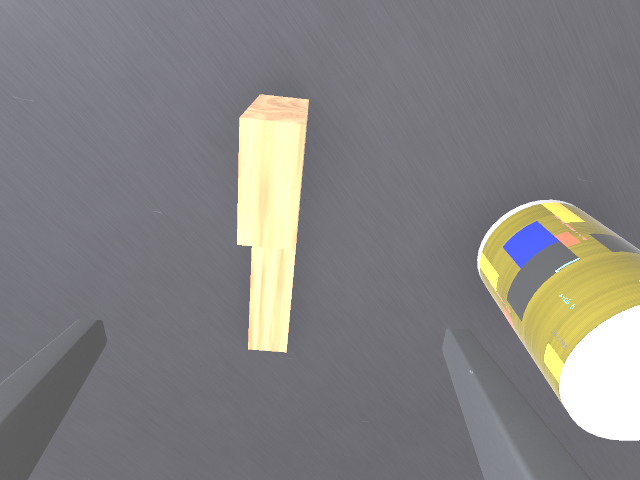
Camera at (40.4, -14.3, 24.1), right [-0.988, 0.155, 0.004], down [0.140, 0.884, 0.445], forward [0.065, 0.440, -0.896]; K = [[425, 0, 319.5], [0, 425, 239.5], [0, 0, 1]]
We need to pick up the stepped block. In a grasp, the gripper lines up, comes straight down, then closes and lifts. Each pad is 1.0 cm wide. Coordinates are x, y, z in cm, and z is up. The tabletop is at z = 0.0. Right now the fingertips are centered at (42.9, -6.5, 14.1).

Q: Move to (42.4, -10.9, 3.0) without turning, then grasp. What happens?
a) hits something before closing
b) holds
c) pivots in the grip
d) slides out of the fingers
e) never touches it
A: b

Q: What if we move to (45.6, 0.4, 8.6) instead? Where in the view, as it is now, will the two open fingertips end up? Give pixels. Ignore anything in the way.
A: (157, 377) and (363, 382)
